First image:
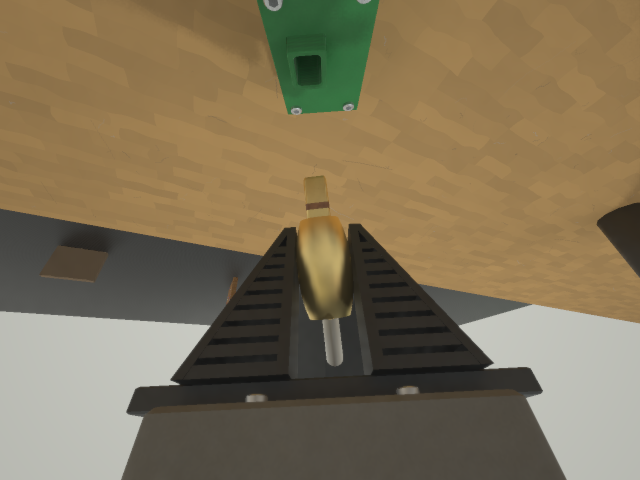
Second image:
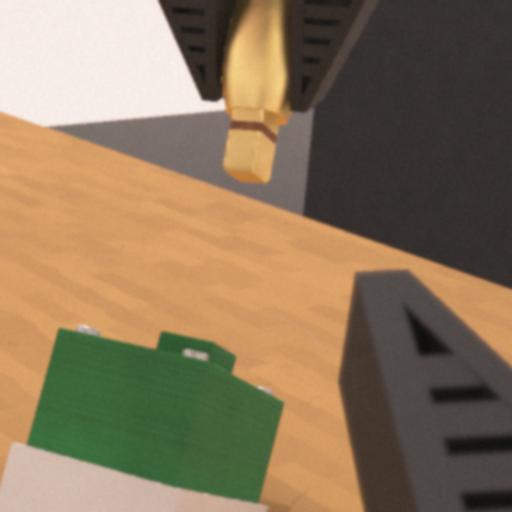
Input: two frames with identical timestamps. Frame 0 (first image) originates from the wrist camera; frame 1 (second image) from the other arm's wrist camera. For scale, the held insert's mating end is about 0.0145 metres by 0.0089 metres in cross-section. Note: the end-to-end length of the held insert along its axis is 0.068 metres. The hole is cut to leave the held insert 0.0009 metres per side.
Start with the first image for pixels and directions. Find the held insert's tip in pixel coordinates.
(315, 182)
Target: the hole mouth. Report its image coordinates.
(308, 72)
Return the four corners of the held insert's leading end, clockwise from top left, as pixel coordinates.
(303, 177), (324, 175), (324, 187), (306, 189)
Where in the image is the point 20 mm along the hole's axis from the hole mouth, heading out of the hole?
(311, 119)
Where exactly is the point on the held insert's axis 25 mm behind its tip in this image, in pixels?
(321, 242)
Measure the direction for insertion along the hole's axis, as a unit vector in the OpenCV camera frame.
[-0.06, -1.00, 0.07]
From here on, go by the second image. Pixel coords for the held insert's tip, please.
(245, 177)
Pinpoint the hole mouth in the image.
(199, 343)
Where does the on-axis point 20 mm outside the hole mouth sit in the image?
(218, 270)
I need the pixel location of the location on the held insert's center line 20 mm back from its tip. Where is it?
(258, 103)
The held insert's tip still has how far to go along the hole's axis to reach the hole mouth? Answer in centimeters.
4.63 cm
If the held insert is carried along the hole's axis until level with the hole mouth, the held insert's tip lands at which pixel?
(201, 344)
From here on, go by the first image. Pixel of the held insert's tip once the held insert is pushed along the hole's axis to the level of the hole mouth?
(308, 75)
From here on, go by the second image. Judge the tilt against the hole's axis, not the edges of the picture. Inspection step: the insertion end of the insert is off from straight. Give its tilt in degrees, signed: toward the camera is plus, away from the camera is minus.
-4°
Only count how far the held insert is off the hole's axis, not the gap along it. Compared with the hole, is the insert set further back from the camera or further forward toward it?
Further back
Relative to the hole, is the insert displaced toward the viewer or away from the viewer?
Away from the viewer
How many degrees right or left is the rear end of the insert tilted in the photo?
5° left.
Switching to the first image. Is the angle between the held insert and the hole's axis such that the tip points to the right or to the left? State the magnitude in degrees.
3° left
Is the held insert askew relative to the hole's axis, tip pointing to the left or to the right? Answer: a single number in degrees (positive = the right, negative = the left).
-3
